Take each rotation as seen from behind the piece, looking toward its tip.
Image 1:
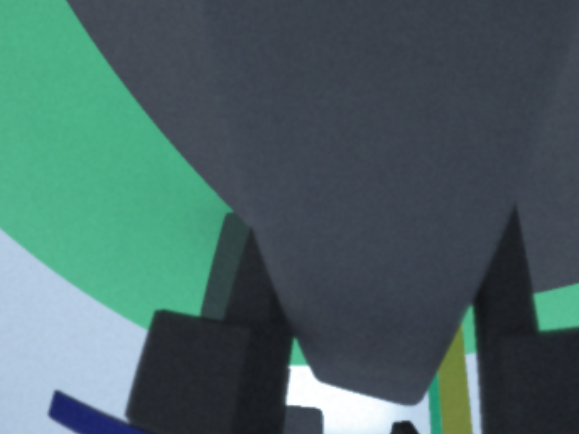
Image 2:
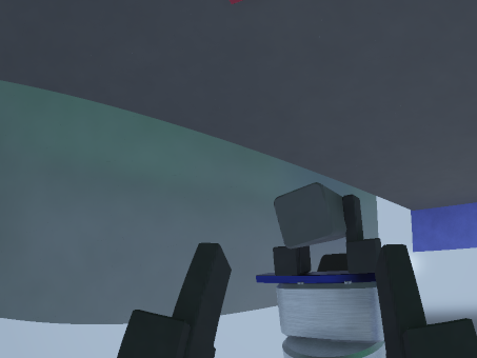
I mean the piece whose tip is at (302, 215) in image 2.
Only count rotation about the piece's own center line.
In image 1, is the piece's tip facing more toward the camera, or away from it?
Away

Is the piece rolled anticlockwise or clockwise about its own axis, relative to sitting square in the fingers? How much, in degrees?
Clockwise, 11°

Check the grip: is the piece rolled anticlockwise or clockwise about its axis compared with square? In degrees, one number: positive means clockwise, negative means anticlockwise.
11
